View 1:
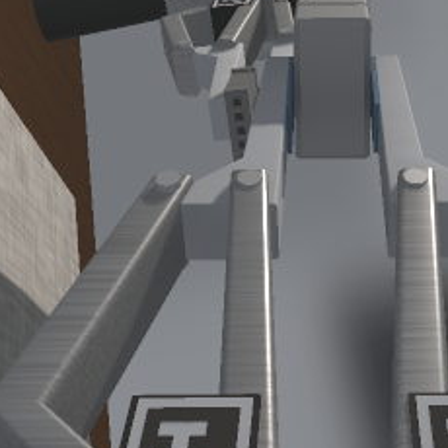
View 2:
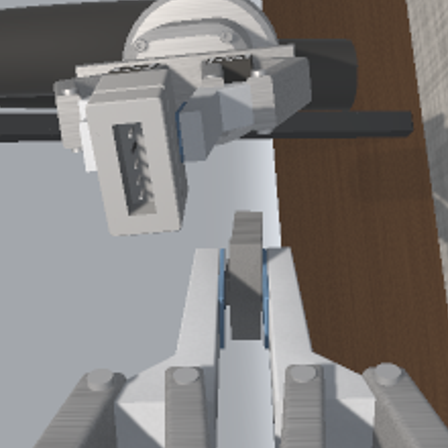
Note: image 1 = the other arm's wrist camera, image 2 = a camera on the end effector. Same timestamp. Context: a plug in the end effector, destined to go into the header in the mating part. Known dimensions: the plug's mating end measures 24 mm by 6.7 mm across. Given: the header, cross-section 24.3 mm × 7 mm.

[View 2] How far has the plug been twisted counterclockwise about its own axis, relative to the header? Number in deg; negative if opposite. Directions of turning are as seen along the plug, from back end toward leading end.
-6
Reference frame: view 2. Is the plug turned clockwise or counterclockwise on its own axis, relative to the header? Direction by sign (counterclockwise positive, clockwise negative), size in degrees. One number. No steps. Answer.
-6
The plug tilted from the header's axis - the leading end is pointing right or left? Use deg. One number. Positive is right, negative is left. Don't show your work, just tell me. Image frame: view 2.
+2
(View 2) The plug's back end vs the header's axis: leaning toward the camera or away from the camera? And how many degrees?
Away, 1°
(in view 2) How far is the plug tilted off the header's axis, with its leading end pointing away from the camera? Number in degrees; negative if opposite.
-1
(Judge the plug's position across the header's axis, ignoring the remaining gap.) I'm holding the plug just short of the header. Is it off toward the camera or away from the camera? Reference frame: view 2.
It's off away from the camera.
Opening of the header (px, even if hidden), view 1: (332, 60)
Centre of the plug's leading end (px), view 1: (240, 130)
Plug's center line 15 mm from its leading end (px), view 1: (248, 110)
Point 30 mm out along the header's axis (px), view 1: (331, 29)
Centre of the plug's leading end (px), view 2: (249, 254)
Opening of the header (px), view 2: (134, 170)
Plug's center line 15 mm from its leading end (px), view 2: (246, 286)
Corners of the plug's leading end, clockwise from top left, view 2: (235, 210), (263, 210), (263, 296), (236, 295)
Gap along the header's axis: 6.5 mm
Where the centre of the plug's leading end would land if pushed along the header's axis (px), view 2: (249, 241)
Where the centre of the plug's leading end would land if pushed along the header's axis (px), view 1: (238, 140)
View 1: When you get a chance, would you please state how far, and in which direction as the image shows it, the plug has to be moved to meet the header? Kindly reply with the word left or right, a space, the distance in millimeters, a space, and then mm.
right 21.7 mm
